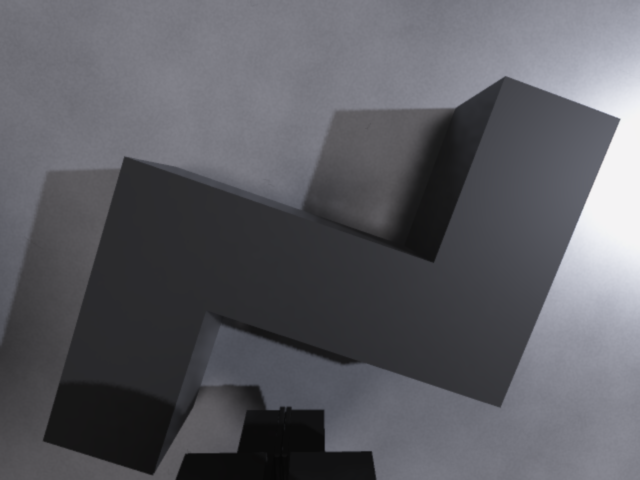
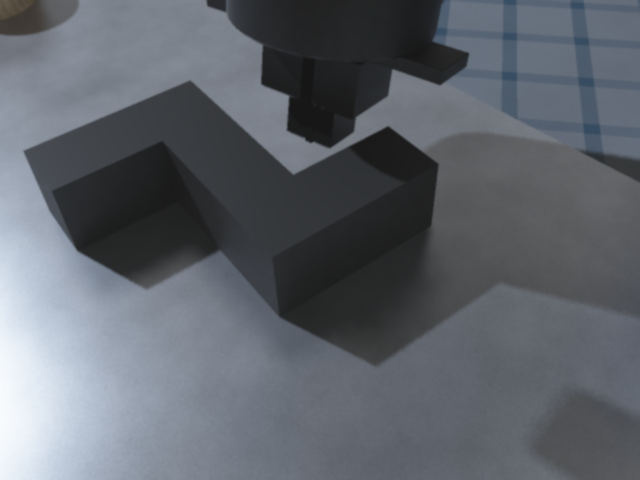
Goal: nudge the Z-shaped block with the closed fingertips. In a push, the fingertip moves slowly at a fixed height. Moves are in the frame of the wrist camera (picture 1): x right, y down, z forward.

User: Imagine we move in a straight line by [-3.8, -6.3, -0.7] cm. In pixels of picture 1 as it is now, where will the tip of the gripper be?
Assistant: [148, 217]

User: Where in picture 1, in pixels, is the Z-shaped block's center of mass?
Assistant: [319, 273]

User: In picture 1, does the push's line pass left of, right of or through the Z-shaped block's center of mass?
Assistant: Left of it

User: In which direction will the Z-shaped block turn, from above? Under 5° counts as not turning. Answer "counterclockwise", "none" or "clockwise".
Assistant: clockwise
